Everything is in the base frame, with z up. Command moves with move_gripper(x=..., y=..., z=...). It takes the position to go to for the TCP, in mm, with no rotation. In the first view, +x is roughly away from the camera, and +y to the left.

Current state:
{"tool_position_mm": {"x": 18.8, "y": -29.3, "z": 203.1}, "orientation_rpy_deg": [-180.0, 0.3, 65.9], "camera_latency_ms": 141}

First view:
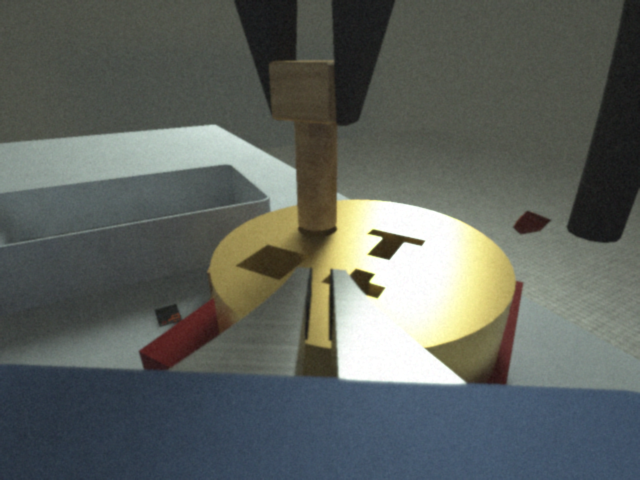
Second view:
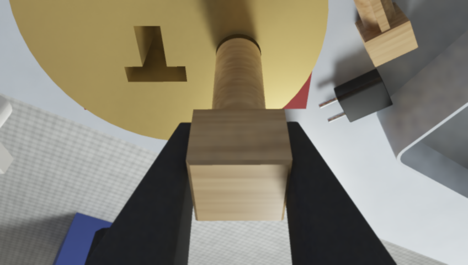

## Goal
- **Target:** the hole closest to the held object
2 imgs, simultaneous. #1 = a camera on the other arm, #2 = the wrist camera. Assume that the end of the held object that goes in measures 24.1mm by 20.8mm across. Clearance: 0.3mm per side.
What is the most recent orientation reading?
[-180.0, 0.3, 65.9]
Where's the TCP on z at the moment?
203.1
